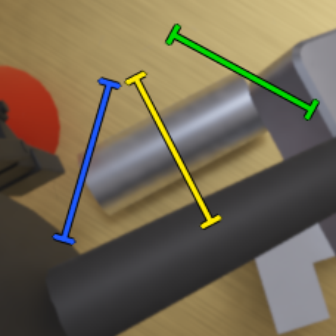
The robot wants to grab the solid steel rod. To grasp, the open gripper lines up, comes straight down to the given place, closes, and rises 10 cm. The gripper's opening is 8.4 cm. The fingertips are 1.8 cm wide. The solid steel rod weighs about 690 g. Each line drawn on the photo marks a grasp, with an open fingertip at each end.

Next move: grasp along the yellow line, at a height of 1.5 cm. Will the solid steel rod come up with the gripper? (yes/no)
yes
